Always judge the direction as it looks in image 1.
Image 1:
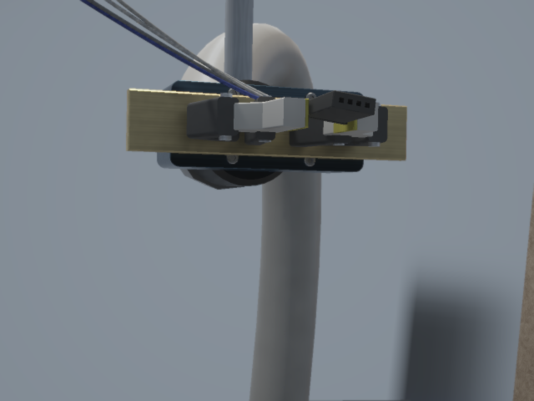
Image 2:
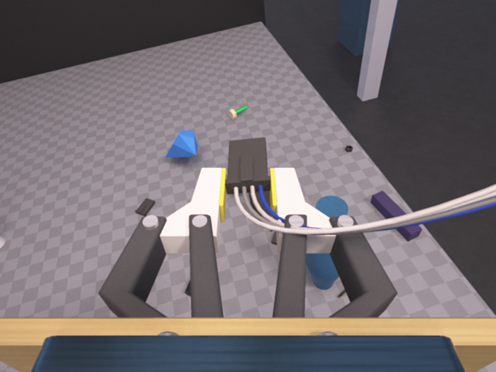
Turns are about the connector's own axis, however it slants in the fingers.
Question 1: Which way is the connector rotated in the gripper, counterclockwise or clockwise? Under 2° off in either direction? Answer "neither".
clockwise
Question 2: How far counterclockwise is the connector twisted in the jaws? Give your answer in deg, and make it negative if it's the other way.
-7
